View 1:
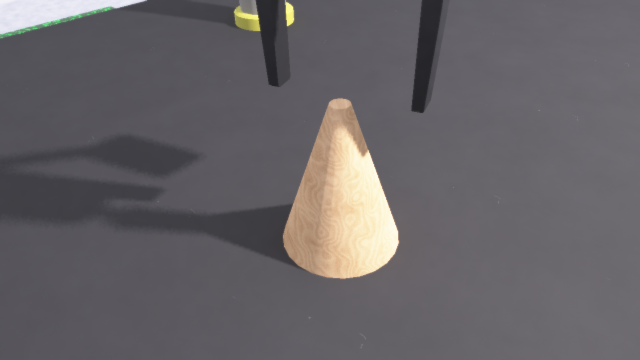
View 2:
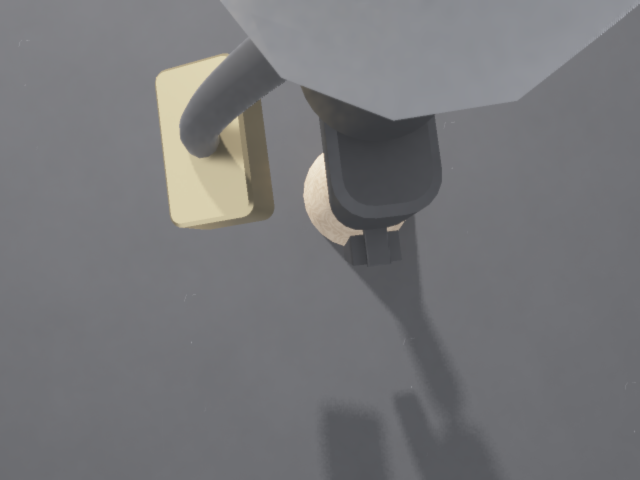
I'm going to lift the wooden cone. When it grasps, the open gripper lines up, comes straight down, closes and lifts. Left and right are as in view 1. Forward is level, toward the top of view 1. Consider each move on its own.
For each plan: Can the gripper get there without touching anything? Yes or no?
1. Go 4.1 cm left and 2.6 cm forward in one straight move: Yes
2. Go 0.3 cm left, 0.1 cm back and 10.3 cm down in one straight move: No
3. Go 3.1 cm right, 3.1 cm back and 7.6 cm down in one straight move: No
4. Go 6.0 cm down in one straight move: Yes
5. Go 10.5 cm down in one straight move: No
